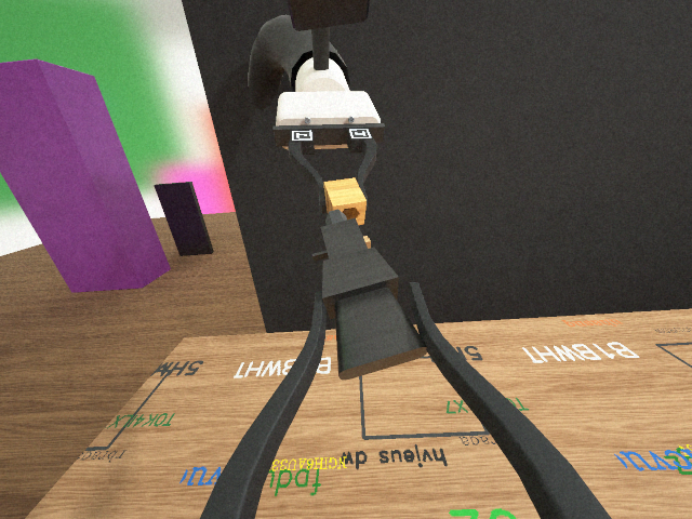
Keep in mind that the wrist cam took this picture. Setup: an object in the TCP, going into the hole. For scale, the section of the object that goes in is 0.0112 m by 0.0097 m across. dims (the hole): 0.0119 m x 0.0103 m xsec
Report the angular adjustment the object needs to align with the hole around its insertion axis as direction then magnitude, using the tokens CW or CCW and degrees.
CW 9
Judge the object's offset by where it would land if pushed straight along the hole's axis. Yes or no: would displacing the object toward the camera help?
No
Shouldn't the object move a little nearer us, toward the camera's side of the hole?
No
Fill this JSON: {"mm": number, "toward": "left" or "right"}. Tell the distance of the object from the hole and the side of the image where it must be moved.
{"mm": 7.4, "toward": "right"}
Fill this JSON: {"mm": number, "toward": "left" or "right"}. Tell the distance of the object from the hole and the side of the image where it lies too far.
{"mm": 7.4, "toward": "left"}
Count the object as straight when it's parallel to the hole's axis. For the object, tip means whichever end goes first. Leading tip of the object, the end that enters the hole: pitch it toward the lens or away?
Toward the lens
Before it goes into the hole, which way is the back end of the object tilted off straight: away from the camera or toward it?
The back end is tilted 3° toward the camera.
